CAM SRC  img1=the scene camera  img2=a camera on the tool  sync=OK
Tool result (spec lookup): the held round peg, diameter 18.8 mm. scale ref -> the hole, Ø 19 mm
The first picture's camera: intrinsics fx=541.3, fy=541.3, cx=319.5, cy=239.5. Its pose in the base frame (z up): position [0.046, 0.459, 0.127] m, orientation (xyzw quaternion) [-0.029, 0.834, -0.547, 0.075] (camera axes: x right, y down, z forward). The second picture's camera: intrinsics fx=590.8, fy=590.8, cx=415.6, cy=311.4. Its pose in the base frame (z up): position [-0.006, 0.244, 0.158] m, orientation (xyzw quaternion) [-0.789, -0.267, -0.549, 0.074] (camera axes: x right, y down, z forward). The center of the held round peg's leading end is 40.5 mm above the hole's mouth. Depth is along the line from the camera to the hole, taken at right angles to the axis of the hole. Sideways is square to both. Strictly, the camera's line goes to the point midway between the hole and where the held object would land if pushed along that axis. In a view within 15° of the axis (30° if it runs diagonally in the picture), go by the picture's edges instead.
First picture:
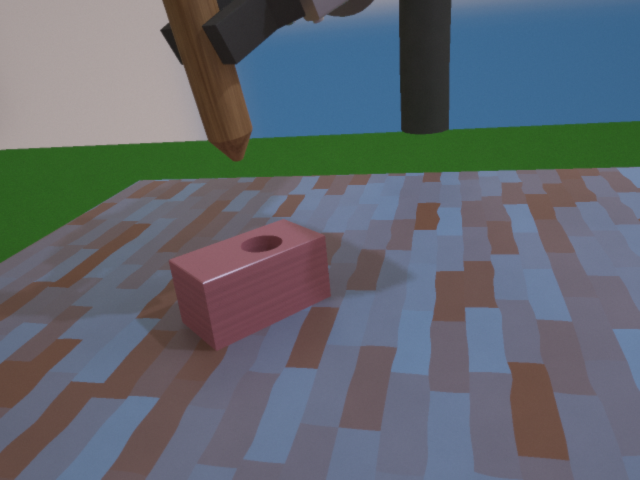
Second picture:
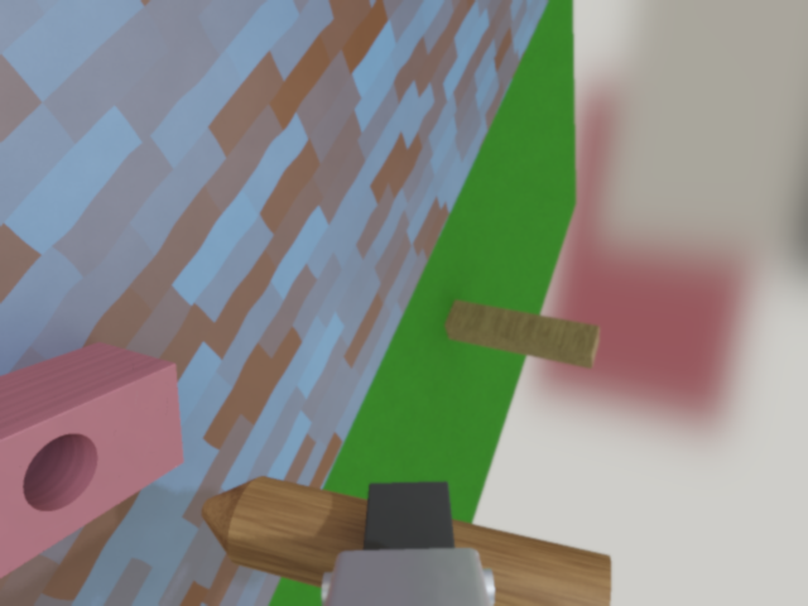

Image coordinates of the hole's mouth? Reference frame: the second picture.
(62, 472)
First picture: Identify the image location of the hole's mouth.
(261, 243)
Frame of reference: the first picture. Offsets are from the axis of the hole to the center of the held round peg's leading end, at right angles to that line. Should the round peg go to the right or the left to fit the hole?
It should go to the right.
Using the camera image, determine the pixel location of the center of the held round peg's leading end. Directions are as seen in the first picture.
(238, 159)
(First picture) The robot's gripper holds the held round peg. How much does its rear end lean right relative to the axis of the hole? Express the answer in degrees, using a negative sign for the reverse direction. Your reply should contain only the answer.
-8
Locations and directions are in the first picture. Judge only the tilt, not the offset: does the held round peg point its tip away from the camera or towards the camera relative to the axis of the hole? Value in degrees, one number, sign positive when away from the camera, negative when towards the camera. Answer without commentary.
+4
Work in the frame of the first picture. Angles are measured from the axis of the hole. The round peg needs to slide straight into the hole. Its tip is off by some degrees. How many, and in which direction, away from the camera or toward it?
4 degrees, away from the camera.
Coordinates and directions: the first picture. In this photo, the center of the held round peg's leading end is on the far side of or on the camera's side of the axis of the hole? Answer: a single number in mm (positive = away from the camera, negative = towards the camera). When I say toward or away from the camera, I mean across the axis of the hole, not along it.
-3.2
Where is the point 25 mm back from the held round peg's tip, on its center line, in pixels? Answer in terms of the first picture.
(220, 101)
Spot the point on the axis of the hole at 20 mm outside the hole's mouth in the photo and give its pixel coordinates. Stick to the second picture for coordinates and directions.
(121, 496)
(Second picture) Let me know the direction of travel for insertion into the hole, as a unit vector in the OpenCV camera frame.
[-0.91, -0.18, 0.39]
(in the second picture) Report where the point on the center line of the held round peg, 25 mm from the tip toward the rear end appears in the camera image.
(309, 533)
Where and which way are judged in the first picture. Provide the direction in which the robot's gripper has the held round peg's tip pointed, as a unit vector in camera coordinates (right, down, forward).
[0.21, 0.86, 0.47]
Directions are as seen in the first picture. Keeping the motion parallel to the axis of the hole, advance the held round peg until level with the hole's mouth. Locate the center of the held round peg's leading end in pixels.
(252, 247)
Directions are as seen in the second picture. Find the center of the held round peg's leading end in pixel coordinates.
(207, 508)
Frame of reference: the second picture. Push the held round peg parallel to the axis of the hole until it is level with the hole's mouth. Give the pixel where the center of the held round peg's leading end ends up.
(82, 458)
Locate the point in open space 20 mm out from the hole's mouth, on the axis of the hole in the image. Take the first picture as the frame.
(255, 201)
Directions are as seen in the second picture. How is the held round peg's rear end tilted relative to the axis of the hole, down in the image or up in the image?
Up
